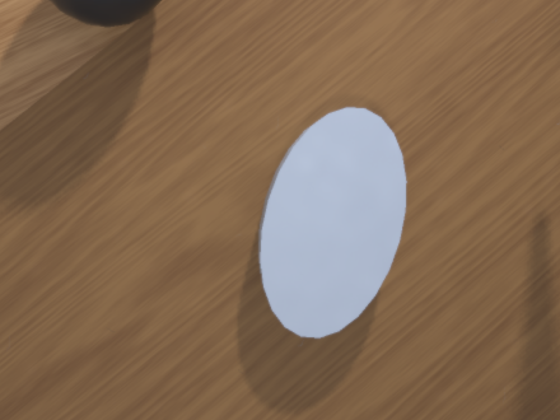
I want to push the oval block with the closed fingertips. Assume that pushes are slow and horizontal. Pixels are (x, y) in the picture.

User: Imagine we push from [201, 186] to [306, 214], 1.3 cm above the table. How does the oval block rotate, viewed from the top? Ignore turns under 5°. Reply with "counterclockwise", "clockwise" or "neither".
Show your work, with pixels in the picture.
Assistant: In the picture, it goes mostly right.
The center of mass is at [329, 218].
The push's line passes through the center of mass.
Pushing right, through the center of mass, slides it with almost no turn.
Answer: neither
